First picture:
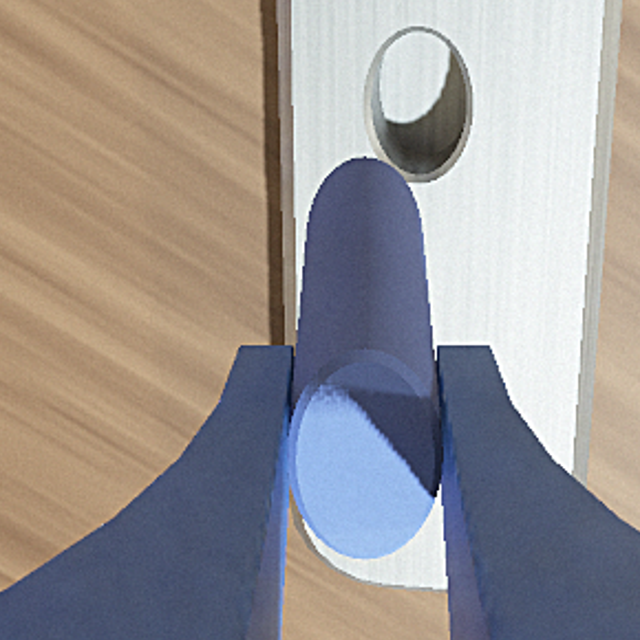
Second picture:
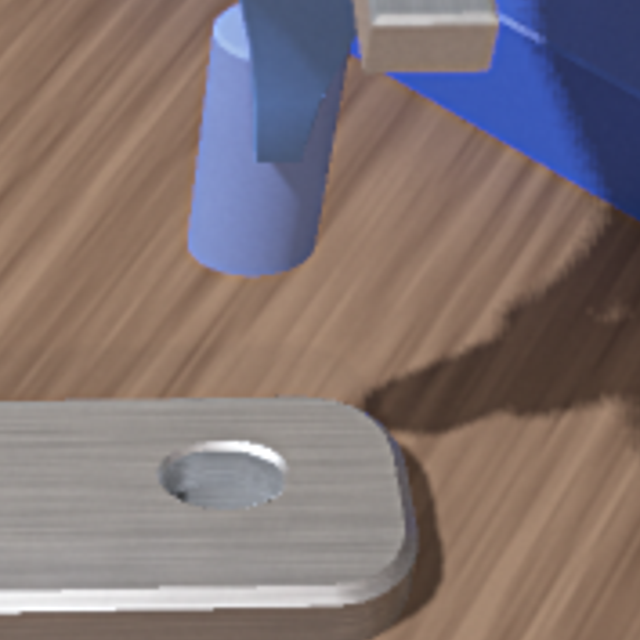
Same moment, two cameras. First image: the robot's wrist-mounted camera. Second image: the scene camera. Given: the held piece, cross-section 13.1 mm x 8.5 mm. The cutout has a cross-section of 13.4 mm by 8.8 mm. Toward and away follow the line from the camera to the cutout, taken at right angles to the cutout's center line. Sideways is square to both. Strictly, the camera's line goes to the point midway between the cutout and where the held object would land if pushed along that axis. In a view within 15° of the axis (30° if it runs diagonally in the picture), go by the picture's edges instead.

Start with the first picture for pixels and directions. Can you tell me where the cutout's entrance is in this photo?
[417, 106]
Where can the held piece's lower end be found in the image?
[364, 241]
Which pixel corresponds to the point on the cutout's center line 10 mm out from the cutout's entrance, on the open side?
[404, 139]
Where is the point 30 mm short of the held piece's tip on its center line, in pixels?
[365, 435]
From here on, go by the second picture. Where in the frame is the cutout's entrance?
[224, 474]
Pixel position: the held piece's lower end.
[250, 245]
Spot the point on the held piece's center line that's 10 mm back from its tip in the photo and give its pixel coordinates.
[260, 183]
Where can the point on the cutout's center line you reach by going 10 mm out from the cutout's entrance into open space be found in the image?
[230, 412]
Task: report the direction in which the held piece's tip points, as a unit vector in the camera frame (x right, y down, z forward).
[-0.01, 0.56, 0.83]
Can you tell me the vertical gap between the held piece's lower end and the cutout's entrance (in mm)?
35 mm
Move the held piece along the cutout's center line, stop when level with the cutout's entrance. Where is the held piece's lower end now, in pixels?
[225, 475]
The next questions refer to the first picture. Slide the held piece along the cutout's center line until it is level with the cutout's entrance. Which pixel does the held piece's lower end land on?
[419, 105]
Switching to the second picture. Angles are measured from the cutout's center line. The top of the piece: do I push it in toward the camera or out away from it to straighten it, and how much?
Out away from the camera, 8 degrees
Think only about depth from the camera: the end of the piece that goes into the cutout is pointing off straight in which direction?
Away from the camera
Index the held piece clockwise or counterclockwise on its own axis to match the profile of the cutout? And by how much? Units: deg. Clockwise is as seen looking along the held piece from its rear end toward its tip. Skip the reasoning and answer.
0 degrees
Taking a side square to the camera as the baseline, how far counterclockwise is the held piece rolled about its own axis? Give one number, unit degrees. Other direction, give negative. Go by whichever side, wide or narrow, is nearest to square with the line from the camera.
12
